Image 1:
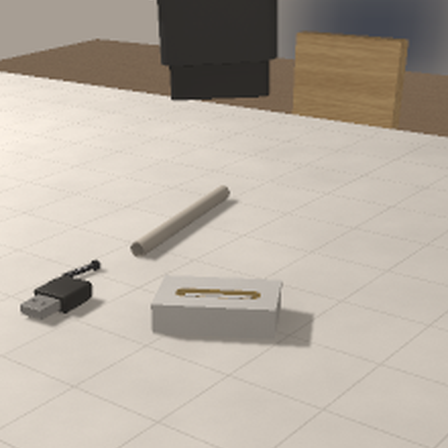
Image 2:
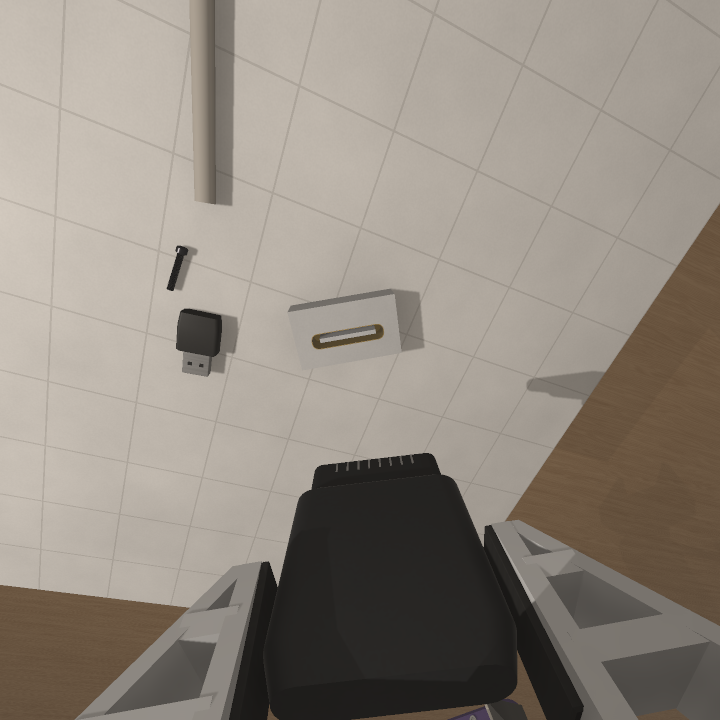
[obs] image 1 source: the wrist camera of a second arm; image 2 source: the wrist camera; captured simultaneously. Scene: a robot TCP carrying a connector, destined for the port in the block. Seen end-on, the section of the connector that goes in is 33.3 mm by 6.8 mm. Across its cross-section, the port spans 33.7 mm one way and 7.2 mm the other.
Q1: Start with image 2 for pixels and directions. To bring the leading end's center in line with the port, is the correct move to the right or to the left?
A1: Left
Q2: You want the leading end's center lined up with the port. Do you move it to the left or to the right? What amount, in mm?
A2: Left, 3.0 mm
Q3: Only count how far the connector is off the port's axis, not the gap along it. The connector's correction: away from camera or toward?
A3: Toward the camera.
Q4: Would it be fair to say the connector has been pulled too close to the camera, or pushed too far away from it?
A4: pushed
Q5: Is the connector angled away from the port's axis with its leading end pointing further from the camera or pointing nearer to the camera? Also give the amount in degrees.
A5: Further, 4.8°
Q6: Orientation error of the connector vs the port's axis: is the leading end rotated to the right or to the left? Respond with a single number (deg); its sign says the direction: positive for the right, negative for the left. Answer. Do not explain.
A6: 3.0
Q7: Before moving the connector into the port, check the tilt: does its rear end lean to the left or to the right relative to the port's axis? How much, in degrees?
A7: Left, 3.0°
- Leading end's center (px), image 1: (220, 97)
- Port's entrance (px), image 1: (217, 293)
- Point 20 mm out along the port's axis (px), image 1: (217, 245)
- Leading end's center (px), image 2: (375, 468)
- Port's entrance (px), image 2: (348, 336)
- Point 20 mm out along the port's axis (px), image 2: (349, 352)
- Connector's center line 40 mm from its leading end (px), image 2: (388, 626)
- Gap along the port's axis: 76.1 mm
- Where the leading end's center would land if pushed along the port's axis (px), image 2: (357, 359)
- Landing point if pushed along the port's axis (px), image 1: (219, 307)
